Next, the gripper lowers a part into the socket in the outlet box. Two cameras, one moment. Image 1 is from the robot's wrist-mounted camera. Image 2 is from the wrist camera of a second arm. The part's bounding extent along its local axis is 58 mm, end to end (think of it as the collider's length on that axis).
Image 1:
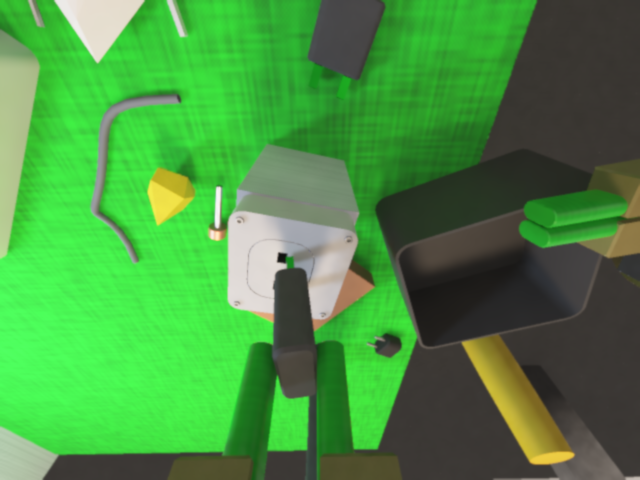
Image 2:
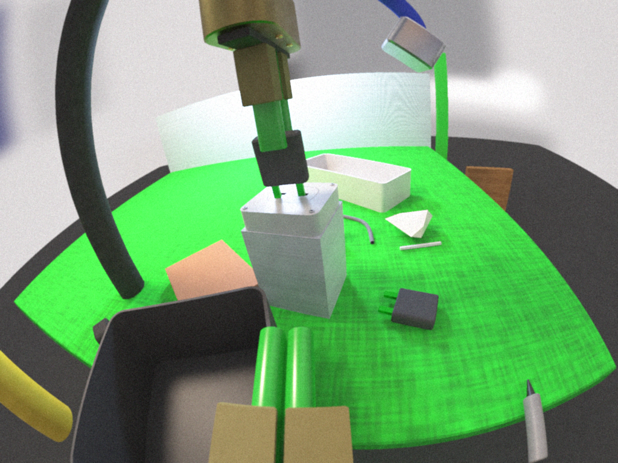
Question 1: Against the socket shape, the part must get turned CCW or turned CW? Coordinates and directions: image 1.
CW

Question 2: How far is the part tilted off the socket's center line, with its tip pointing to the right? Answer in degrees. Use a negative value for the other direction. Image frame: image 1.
-7

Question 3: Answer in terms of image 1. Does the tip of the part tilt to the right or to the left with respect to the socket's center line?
left
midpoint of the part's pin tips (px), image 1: x=292, y=274
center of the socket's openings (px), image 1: x=279, y=272
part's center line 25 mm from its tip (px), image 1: x=294, y=309
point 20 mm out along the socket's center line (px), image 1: x=274, y=298
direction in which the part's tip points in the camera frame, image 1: [-0.13, -0.58, 0.80]
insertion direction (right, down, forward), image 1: [-0.01, -0.57, 0.82]
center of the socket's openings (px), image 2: x=292, y=193
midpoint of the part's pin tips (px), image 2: x=289, y=196
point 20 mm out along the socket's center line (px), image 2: x=289, y=173
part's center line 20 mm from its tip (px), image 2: x=285, y=176
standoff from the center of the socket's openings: 0.6 mm
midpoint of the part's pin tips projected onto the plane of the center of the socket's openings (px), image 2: x=290, y=197
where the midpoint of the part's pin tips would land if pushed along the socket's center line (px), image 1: x=292, y=273
